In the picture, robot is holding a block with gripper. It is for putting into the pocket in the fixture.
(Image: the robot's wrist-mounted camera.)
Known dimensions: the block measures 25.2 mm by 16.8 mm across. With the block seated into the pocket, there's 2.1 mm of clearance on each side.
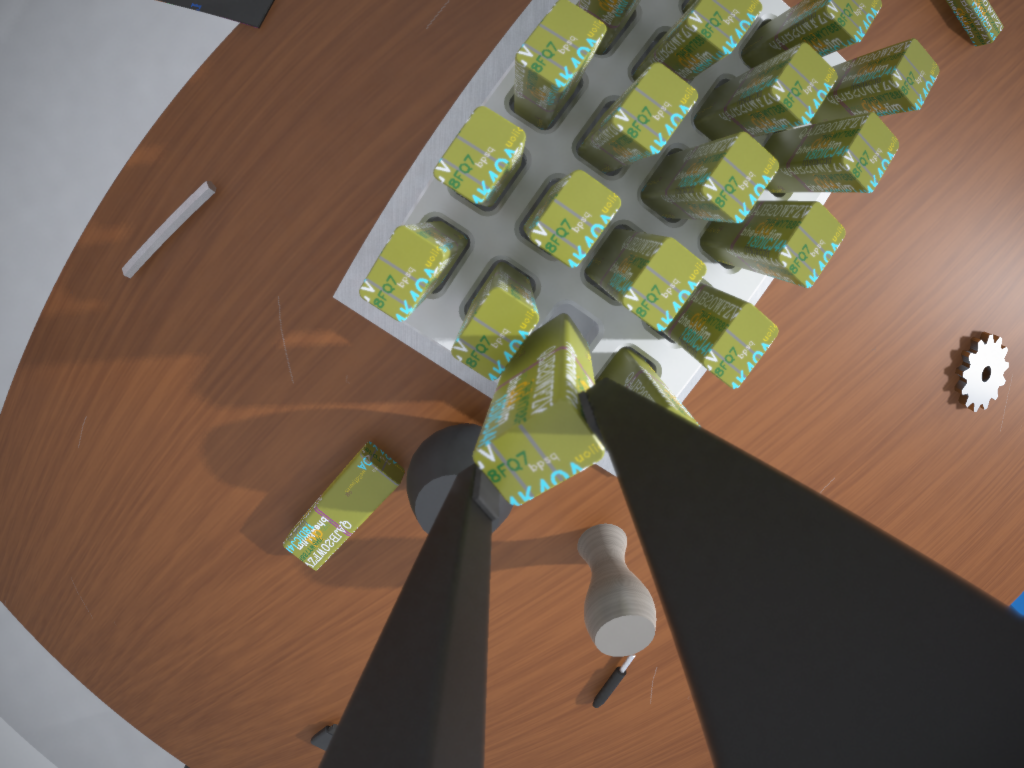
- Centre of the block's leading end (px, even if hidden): [549, 348]
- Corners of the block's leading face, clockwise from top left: [509, 348], [565, 311], [590, 347], [534, 383]
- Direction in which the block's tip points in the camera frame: [0.10, -0.34, 0.94]
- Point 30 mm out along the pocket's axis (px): [571, 361]
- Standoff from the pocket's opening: 34 mm
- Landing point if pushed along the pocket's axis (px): [544, 328]
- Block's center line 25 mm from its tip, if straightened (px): [555, 368]
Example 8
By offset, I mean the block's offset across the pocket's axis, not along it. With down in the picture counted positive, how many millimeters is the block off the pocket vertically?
-6 mm
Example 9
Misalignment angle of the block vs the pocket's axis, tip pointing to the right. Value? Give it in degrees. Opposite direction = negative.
6
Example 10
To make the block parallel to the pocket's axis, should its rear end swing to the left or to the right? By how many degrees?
6° right
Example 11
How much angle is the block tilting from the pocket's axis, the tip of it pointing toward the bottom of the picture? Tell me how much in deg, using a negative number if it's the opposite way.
-1
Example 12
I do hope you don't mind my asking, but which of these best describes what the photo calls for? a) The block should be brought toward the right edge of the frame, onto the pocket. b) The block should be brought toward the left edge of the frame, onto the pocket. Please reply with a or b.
a
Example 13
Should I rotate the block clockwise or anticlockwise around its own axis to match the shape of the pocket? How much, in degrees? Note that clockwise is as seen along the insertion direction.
20° anticlockwise
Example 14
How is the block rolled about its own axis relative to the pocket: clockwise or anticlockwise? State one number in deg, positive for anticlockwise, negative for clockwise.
-20
